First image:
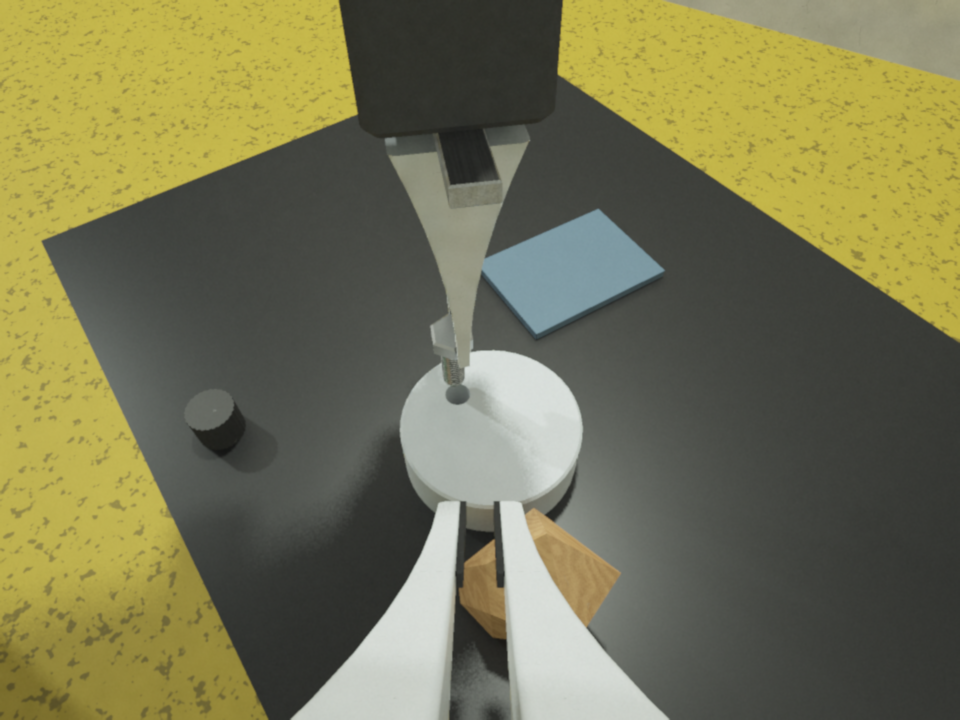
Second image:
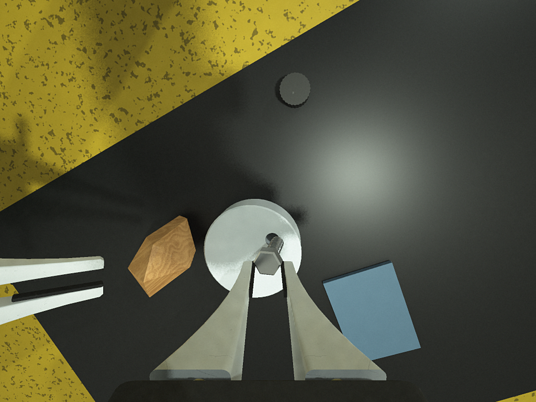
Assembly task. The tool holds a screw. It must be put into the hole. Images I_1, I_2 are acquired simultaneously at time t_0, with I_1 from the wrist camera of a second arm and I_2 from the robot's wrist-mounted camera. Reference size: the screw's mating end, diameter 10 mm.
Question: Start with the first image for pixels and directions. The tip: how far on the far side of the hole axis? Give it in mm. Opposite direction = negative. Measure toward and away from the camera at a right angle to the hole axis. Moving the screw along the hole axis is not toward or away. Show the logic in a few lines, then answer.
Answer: The first image: tip at (453, 377), hole at (457, 394)
The second image: tip at (277, 242), hole at (272, 239)
Let g be the gap along the axis, d the offset away from the first image's camera, and s the offset to the right in the first image
s ≈ -1.2 mm
In the first image it looks 7.7 mm out along the axis: 0.55 g + 0.84 d = 7.7
In the second image it looks 4.2 mm across the axis (right is positive): 0.99 d + 0.11 s = 4.2
Solving: g = 7.3 mm, d = 4.4 mm
=> 4.4
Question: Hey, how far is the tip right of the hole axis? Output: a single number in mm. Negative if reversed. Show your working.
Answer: Tip at (453, 377), hole at (457, 394)
Gap along the axis ≈ 7.5 mm
Pushed straight in, it lands at (454, 386)
Its miss has a component of 2.7 px left
Scale that way ≈ 2.22 px/mm
Offset = 2.7 / 2.22 = 1.2 mm
=> -1.2
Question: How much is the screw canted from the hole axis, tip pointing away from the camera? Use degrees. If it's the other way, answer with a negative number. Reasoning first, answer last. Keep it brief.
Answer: If it were straight, the screw would be seen about 35° from end-on
It's seen about 28° from end-on
Its back end leans 35 - 28 = 7° towards the camera, so its tip points away from the camera
=> 7
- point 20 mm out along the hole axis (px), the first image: (456, 368)
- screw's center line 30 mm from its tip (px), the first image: (452, 342)
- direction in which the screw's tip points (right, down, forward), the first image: [-0.01, 0.49, 0.87]
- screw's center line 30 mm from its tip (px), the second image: (269, 258)
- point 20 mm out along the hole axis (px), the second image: (270, 249)
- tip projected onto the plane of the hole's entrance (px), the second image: (278, 239)
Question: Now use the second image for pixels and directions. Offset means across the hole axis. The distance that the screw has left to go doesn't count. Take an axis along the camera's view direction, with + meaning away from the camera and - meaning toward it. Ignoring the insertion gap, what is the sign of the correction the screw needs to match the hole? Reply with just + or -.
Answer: +
